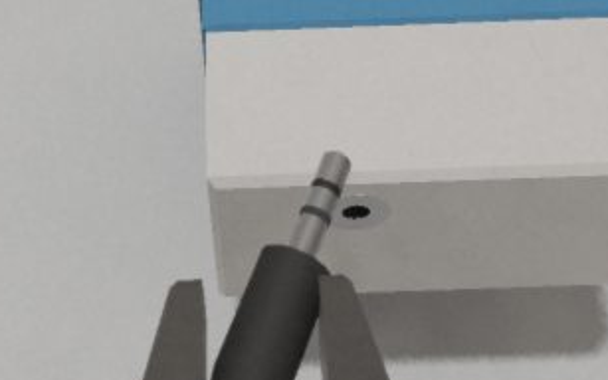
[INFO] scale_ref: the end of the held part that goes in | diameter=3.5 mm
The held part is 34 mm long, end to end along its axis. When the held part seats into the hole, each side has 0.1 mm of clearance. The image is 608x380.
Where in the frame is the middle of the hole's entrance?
(355, 212)
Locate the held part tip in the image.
(338, 156)
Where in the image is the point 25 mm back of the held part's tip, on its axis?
(258, 363)
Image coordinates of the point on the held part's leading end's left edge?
(328, 153)
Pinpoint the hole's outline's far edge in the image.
(356, 219)
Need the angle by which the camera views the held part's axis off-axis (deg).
61°
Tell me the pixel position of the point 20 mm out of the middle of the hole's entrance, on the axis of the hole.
(373, 372)
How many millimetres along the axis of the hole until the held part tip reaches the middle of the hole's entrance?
2.1 mm
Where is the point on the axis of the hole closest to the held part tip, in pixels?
(357, 227)
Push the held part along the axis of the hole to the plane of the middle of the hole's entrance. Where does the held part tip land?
(337, 140)
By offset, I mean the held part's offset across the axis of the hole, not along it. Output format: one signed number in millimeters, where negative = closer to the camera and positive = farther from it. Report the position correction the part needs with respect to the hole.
17.3
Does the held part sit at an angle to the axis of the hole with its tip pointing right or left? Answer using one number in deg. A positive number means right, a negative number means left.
24
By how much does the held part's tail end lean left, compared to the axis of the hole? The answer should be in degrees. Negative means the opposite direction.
24
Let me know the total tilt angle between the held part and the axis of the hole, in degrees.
24°
